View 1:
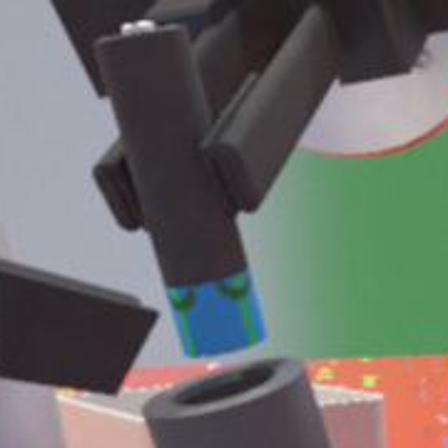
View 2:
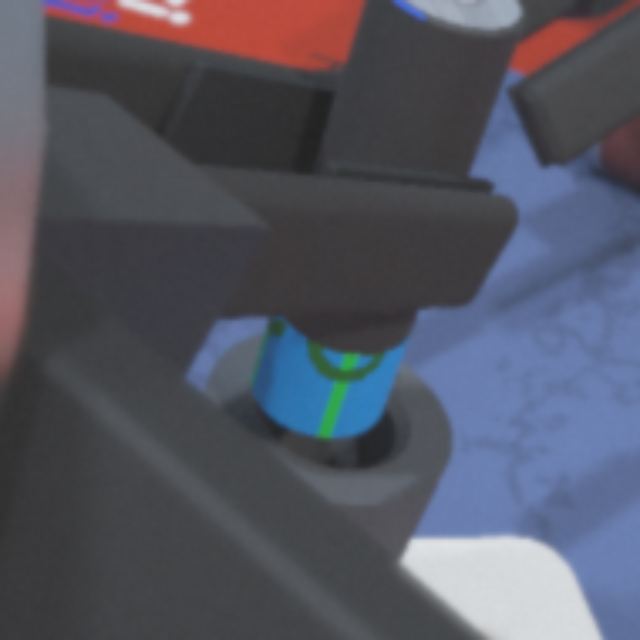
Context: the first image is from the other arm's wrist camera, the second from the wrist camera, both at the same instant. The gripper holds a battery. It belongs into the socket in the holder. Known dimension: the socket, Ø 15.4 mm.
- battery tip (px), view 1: [226, 346]
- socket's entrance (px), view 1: [224, 386]
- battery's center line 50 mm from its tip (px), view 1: [139, 33]
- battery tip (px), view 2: [317, 393]
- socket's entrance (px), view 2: [334, 412]
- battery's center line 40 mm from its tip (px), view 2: [421, 82]
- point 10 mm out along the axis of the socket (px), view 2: [361, 346]
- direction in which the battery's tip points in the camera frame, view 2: [-0.38, 0.77, 0.51]
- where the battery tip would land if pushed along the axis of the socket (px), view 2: [303, 428]
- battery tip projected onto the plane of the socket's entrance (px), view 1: [236, 376]
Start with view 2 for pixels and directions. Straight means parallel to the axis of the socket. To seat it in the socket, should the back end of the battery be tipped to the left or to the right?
right
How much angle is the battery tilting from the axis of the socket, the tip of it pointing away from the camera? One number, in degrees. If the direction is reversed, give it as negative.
1
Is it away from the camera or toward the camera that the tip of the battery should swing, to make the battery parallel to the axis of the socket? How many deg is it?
toward, 1 degree
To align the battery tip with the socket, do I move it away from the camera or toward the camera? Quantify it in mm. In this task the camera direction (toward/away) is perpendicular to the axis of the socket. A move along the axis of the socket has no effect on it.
away, 4 mm
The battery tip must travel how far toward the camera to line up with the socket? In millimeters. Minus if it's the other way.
-4
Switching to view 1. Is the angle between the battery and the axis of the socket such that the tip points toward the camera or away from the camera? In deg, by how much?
toward, 1 degree
